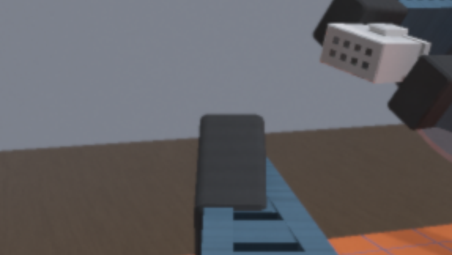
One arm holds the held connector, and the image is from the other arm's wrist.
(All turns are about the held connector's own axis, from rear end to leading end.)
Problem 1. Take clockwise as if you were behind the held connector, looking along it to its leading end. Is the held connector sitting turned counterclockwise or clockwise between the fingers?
clockwise
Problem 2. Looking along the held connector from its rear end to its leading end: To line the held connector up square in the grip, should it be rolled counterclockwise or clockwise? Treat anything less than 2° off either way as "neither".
counterclockwise
